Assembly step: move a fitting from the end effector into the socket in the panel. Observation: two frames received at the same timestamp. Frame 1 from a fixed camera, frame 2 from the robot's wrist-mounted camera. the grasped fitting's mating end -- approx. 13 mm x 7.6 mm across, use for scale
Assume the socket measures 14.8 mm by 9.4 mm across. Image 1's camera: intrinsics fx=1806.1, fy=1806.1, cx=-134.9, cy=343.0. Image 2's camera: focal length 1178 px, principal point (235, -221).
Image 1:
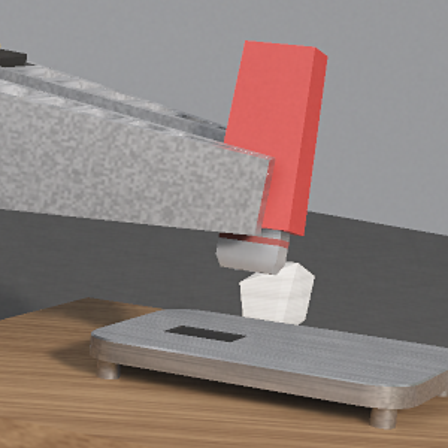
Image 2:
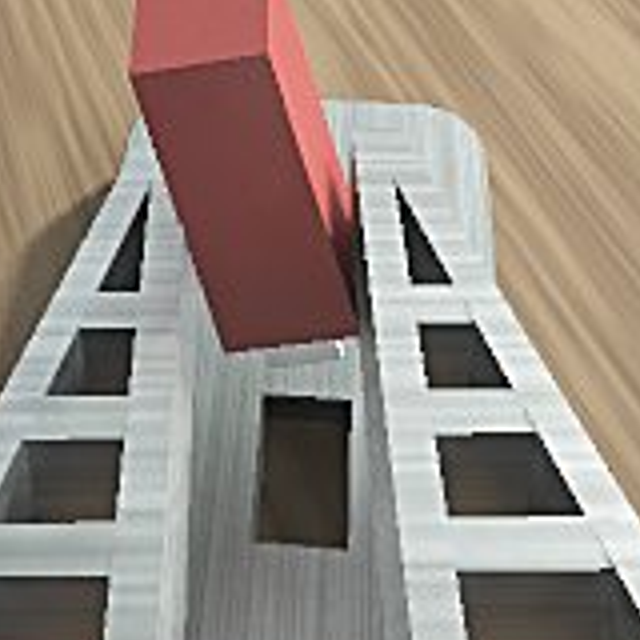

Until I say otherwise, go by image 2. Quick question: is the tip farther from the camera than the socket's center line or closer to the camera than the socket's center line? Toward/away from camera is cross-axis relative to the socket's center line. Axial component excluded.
farther

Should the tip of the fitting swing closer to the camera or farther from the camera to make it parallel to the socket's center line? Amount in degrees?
1° farther

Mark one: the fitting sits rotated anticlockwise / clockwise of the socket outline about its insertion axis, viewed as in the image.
anticlockwise

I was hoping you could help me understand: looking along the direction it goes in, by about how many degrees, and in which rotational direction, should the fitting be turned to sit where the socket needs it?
6° clockwise

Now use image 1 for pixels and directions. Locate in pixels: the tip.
(248, 271)

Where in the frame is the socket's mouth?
(205, 333)

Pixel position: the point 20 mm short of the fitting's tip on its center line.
(264, 177)

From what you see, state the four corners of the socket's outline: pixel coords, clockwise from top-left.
(164, 331), (182, 325), (246, 335), (229, 341)

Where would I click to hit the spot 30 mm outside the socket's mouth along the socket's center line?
(217, 195)

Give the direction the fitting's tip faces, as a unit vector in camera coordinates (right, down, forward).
[-0.16, 0.99, 0.05]

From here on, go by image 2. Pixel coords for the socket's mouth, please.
(302, 467)

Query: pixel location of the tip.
(306, 317)

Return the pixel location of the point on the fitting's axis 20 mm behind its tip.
(267, 199)

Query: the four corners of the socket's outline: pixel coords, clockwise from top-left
(264, 396), (348, 402), (344, 546), (253, 538)

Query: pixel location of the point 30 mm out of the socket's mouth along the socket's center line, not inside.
(298, 310)

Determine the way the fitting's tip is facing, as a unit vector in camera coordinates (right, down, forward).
[0.22, 0.82, 0.53]

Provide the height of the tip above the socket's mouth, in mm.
14.8

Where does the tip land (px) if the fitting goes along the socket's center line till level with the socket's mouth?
(308, 390)

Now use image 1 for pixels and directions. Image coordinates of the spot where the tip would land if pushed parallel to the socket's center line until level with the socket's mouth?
(242, 339)

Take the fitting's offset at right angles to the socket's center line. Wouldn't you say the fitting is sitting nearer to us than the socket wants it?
Yes
